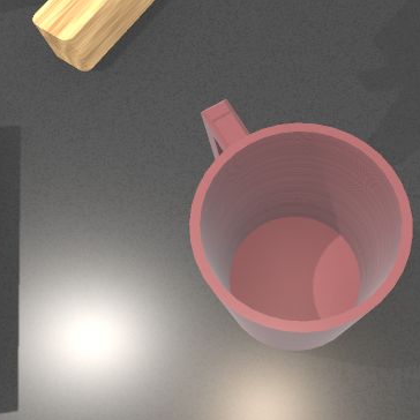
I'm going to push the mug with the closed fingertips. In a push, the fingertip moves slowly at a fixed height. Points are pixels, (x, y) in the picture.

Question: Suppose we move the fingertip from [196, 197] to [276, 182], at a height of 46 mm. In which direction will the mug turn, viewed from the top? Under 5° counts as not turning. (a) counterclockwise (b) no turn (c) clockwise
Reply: c
